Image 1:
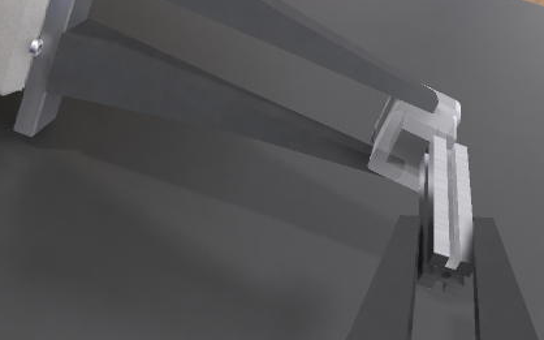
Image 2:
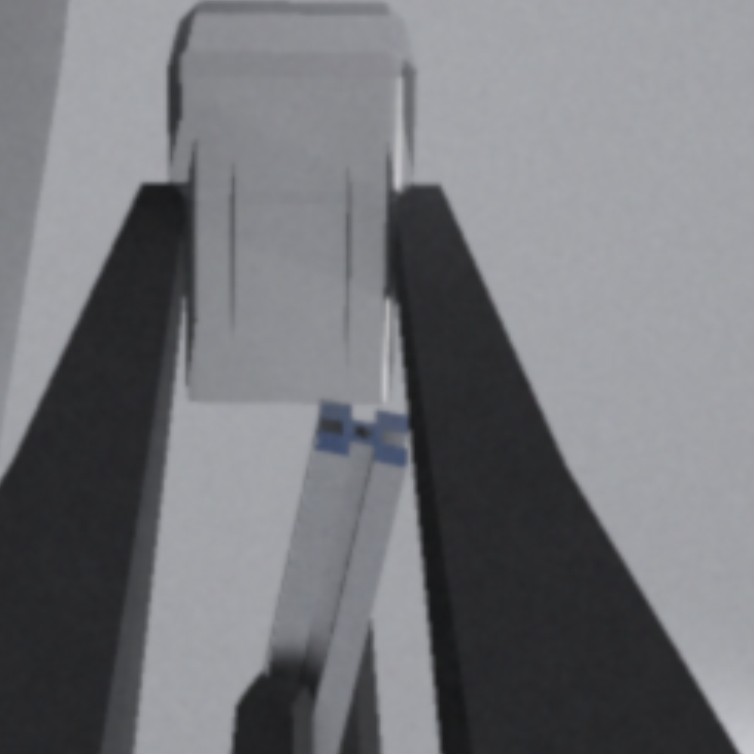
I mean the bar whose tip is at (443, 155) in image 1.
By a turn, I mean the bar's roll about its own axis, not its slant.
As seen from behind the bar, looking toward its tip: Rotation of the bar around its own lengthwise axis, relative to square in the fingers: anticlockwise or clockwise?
Clockwise
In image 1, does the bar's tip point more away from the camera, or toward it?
Away
